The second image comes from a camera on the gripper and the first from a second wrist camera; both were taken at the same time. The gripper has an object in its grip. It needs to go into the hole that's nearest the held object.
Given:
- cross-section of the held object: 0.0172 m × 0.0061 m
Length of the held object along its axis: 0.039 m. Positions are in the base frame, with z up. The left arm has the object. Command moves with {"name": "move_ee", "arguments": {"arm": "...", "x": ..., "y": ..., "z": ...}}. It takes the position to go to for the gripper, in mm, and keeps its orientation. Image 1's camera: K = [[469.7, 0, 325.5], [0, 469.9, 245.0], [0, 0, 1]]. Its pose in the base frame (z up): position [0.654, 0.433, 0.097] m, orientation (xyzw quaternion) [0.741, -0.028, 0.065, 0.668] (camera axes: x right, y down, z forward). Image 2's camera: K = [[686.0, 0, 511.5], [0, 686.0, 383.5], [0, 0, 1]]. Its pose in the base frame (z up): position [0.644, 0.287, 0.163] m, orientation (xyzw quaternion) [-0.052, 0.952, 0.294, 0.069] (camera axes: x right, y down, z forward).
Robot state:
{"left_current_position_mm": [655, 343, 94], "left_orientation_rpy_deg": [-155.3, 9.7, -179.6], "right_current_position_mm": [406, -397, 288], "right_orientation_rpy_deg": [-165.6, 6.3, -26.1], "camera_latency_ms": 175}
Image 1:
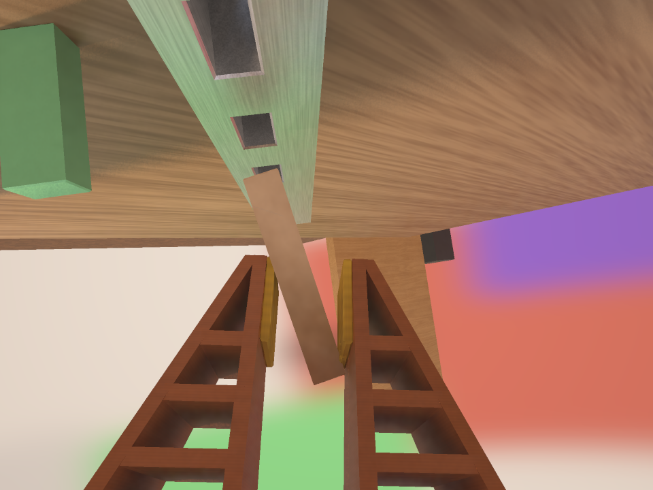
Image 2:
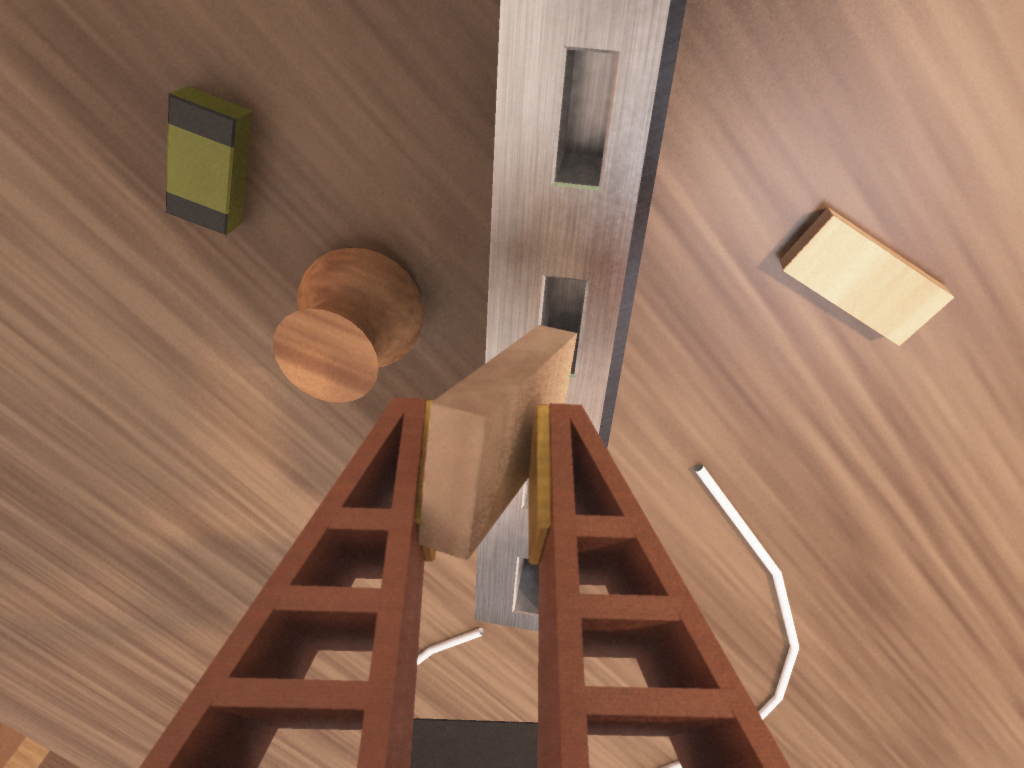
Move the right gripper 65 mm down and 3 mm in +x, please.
{"name": "move_ee", "arguments": {"arm": "right", "x": 409, "y": -397, "z": 223}}
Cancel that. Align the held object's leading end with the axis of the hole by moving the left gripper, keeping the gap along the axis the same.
{"name": "move_ee", "arguments": {"arm": "left", "x": 655, "y": 339, "z": 94}}
